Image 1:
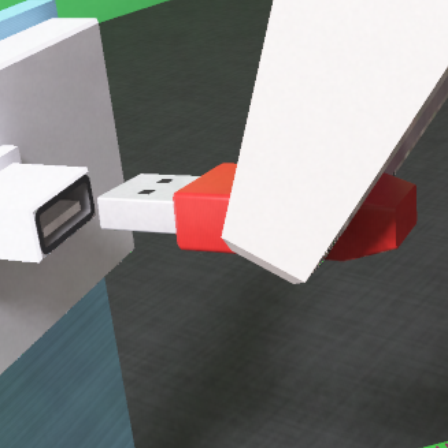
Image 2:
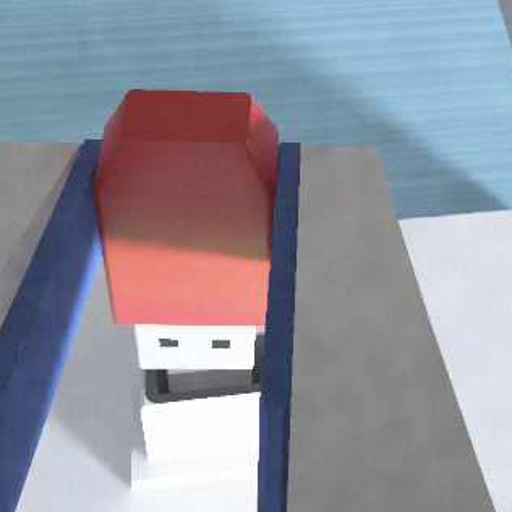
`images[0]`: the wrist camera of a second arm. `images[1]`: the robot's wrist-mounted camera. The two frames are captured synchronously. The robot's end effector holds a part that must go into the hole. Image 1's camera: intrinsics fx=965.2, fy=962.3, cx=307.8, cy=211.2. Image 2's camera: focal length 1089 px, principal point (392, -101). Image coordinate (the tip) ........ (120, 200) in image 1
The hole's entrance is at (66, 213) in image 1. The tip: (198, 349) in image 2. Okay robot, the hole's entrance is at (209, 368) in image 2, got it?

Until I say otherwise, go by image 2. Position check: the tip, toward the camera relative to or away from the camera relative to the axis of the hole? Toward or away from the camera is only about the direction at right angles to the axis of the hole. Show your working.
Image 2: tip at (198, 349), hole at (209, 368)
Image 1: tip at (120, 200), hole at (66, 213)
Let g be the gap along the axis, d the offset away from image 2's camera, and s the offset to the right in image 2
s ≈ -1.1 mm
In image 2 it looks 2.0 mm out along the axis: 0.46 g + 0.89 d + 0.01 s = 2.0
In image 1 it looks 7.1 mm out along the axis: 0.85 g + 0.26 d - 0.46 s = 7.1
Solving: g = 8.4 mm, d = -2.1 mm
Final answer: Toward
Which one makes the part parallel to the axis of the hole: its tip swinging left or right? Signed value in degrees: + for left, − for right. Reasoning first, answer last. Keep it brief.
Tip at (198, 349)
30 mm back along its center line: (190, 187)
If it were straight, that would be at (184, 181)
The difference has a component of 5.2 px right
At about 11.33 px/mm, that's 5.2 / 11.33 = 0.5 mm
Its tail end leans asin(0.5 / 30) = 1° that way, so its tip points left
Final answer: -1
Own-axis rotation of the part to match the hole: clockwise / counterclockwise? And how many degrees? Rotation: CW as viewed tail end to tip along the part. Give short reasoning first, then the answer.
Across its tip, its midline runs from (141, 348) to (254, 350)
Matched to the hole, that would run from (141, 355) to (254, 343)
So it's rolled about 7° clockwise
Final answer: 7° counterclockwise
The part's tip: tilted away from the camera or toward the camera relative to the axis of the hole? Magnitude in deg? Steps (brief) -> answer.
If it were straight, the part would be seen about 28° from end-on
It's seen about 27° from end-on
Its tail end leans 28 - 27 = 1° toward the camera, so its tip points away from the camera
Final answer: 1° away
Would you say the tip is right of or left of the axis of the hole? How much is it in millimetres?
1.1 mm left
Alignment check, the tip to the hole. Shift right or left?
Right
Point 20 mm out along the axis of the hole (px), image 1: (196, 223)
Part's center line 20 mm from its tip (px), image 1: (255, 207)
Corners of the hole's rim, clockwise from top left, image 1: (38, 215), (85, 180), (91, 211), (45, 248)
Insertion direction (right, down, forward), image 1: [-0.95, -0.07, 0.31]
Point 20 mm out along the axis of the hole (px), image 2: (203, 271)
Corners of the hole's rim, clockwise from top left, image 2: (154, 353), (262, 342), (265, 382), (154, 395)
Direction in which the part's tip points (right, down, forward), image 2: [-0.09, 0.76, 0.65]
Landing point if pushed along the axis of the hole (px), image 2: (201, 387)
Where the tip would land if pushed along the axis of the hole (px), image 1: (67, 196)
